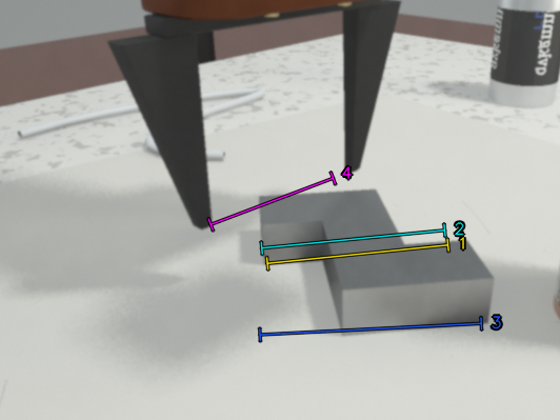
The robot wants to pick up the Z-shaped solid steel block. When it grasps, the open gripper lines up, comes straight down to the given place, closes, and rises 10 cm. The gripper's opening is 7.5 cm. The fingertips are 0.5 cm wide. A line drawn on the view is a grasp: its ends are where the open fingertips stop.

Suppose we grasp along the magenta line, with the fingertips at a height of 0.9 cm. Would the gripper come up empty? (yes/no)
yes
